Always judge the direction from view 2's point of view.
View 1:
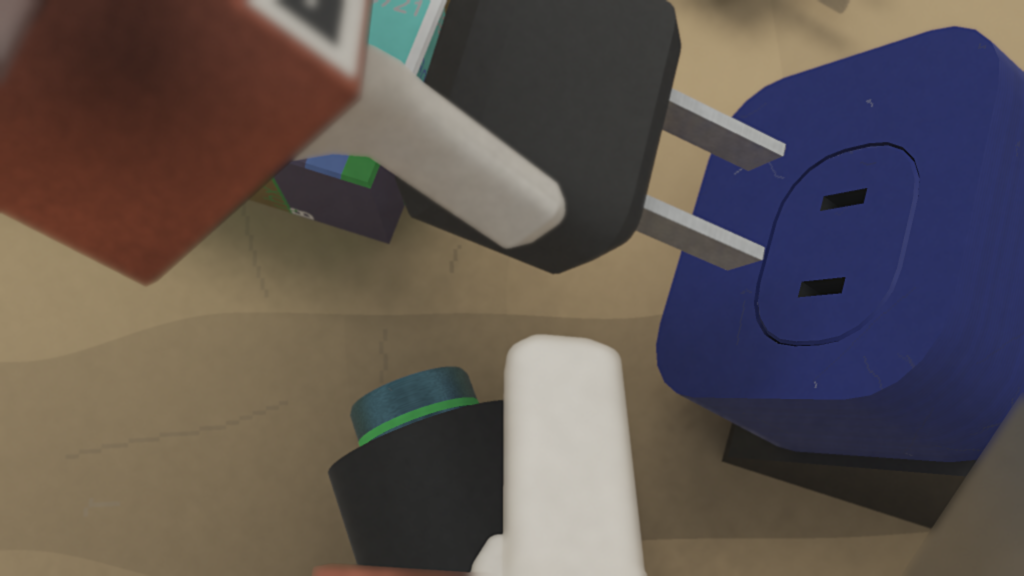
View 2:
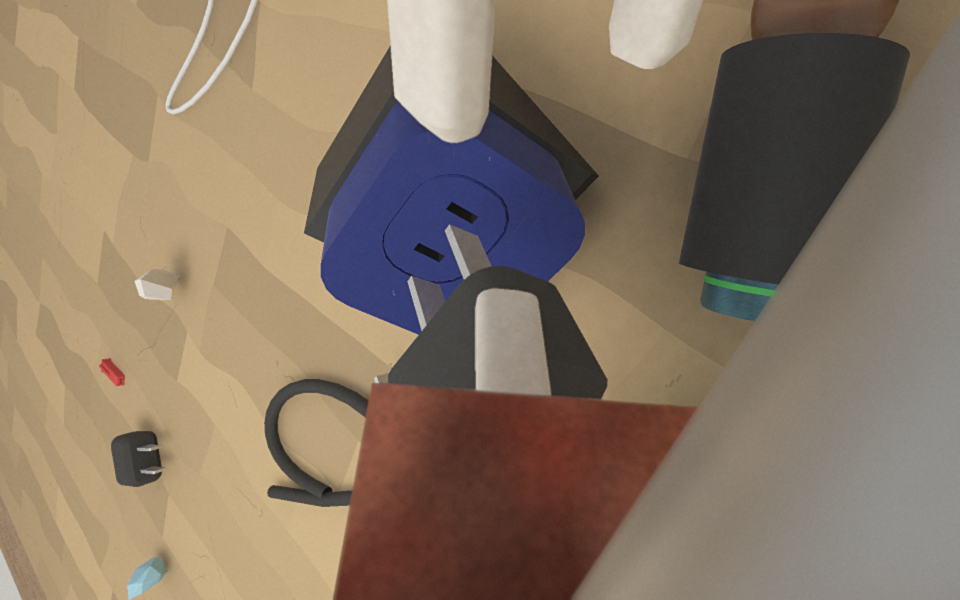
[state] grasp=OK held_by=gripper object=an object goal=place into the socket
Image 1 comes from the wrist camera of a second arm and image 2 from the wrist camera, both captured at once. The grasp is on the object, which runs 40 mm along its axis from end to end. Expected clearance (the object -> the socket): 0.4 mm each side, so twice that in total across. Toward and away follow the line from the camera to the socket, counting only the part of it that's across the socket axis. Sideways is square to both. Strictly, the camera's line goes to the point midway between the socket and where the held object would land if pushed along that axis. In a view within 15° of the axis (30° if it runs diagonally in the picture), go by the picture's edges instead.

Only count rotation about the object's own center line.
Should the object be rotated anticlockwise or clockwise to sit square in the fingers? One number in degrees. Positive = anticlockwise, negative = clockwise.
28
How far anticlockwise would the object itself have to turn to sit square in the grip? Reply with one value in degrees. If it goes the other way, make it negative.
28
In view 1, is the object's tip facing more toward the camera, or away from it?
away
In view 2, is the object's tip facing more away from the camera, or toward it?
away
